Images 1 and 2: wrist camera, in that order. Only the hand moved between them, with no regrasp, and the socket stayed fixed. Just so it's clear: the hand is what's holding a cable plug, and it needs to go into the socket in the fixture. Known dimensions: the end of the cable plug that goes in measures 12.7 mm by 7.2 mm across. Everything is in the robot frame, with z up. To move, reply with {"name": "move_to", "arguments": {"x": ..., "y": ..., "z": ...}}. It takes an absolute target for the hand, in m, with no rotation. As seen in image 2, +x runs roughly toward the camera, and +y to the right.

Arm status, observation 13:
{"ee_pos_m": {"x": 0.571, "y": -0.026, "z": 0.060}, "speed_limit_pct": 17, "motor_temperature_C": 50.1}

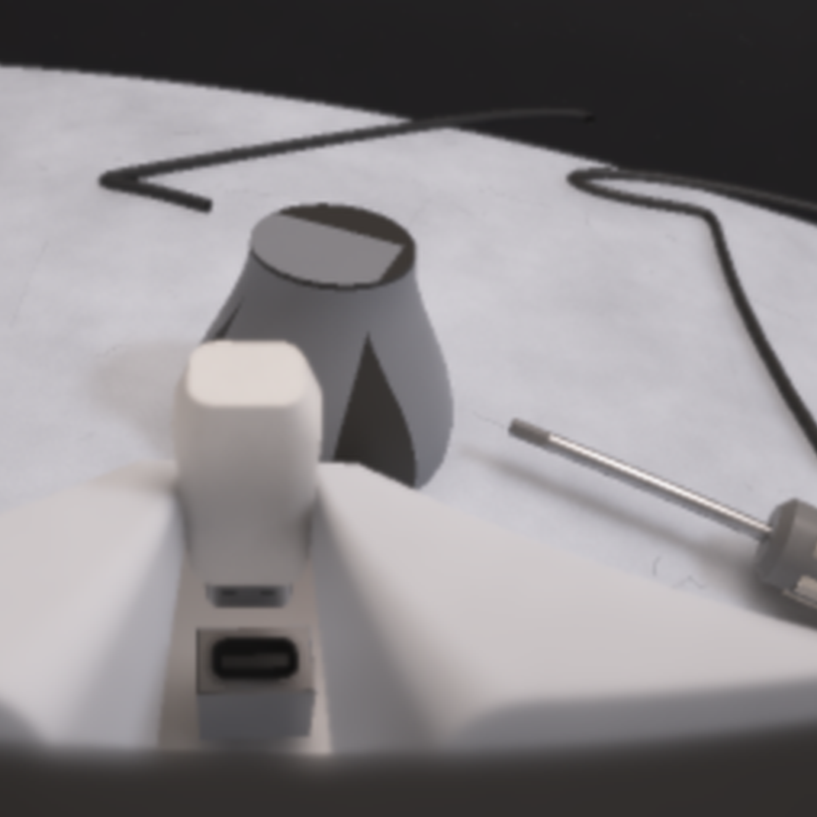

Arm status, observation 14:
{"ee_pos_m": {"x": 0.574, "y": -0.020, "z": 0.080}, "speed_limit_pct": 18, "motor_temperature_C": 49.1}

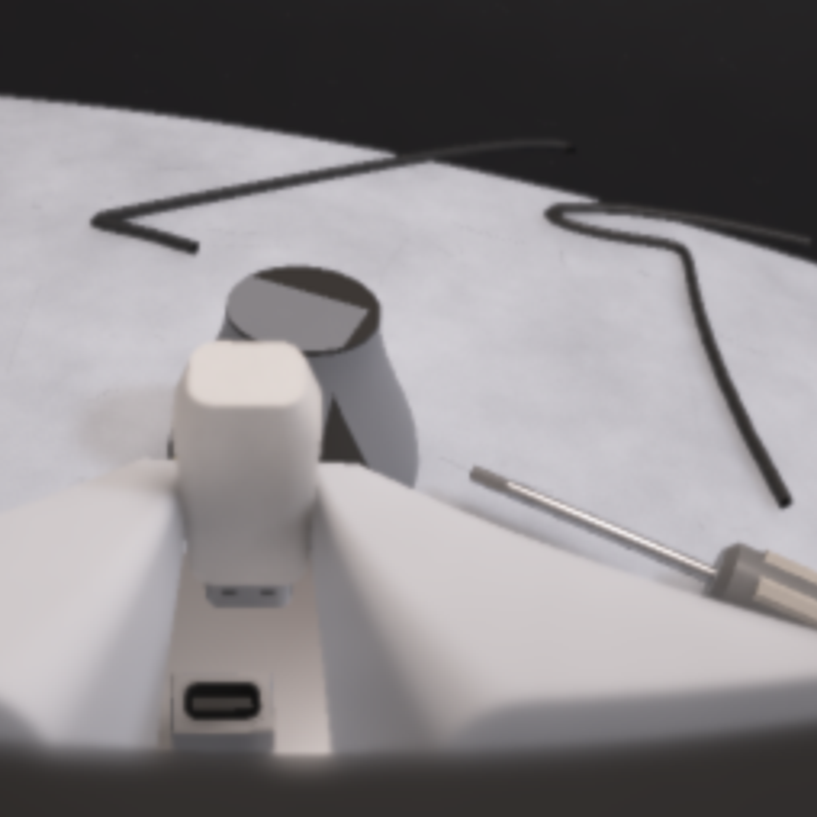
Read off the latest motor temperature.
49.1 C
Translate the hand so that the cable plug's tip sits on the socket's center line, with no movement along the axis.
{"name": "move_to", "arguments": {"x": 0.576, "y": -0.024, "z": 0.080}}
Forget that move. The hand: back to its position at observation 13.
{"name": "move_to", "arguments": {"x": 0.571, "y": -0.026, "z": 0.060}}
